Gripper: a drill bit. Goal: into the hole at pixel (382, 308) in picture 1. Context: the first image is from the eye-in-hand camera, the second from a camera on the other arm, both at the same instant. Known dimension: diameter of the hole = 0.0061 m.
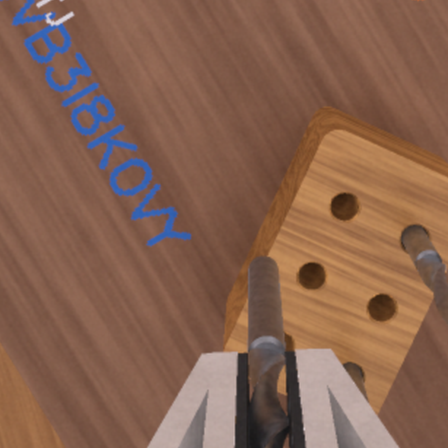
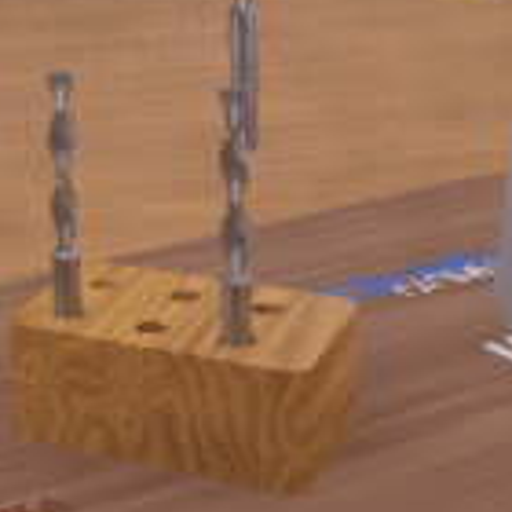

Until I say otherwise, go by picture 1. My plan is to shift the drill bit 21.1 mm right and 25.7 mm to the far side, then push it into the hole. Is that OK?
Yes. It's already straight, so go ahead.
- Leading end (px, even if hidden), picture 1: (263, 269)
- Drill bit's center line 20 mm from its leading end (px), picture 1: (265, 326)
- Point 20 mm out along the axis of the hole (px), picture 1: (401, 360)
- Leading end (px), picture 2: (244, 148)
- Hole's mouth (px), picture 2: (149, 325)
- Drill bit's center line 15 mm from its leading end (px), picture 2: (243, 74)
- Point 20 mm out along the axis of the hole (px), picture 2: (147, 223)
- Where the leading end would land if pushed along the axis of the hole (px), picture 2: (246, 273)
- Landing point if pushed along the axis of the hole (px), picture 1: (261, 216)
